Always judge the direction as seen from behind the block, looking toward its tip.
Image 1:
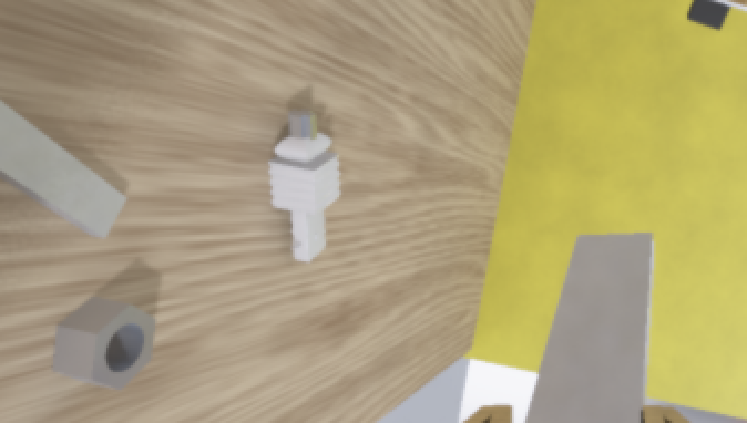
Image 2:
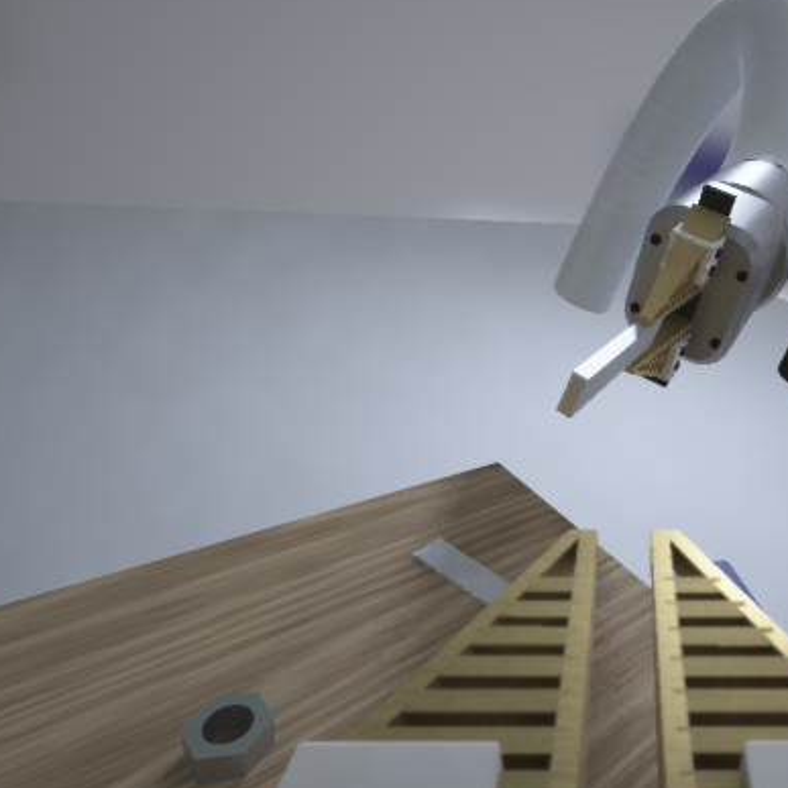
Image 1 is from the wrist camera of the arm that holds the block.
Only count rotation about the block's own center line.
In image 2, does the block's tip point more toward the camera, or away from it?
Toward

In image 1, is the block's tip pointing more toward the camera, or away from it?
Away

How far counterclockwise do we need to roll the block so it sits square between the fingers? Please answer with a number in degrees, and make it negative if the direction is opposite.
-7

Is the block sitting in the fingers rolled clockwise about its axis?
No
